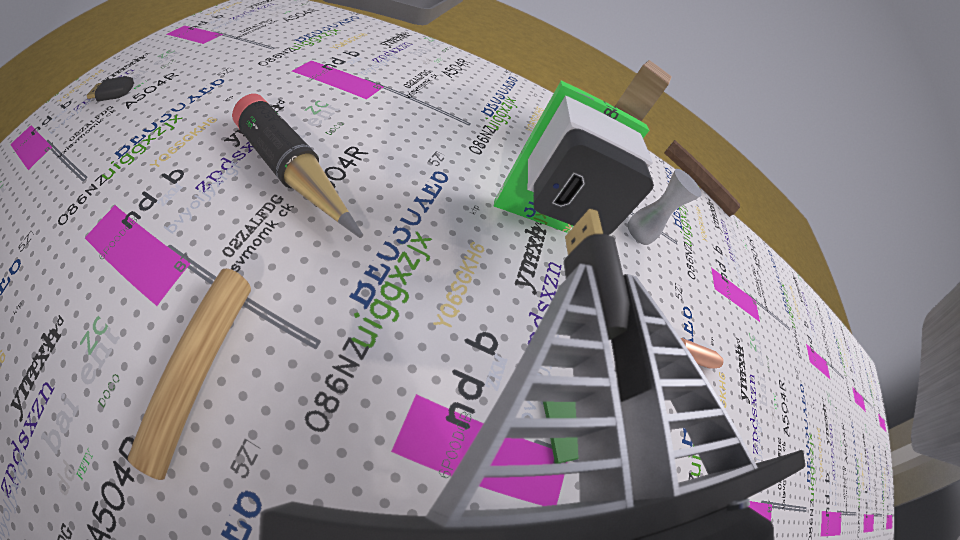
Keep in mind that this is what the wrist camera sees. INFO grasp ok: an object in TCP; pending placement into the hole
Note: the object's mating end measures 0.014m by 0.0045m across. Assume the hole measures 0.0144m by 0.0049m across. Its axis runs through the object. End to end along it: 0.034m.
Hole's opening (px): [569, 191]
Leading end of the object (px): [583, 224]
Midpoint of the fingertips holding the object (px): [598, 281]
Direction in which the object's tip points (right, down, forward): [-0.01, -0.88, 0.48]
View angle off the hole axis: 41°
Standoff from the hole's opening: 20.8 mm
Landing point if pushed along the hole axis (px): [577, 178]

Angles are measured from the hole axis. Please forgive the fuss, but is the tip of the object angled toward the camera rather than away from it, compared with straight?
Yes

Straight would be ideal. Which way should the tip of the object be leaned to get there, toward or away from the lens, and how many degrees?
Away from the lens, 9°

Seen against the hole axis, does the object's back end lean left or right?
Right

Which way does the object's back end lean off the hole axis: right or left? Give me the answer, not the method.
Right

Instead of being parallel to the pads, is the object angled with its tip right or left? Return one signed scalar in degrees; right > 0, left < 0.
-2

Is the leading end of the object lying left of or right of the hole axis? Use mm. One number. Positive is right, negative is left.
3.0

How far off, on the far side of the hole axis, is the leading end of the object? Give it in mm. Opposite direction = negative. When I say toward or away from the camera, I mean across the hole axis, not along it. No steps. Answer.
-5.0

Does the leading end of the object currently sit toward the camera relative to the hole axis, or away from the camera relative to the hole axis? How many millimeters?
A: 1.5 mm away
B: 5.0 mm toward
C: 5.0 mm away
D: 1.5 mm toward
B
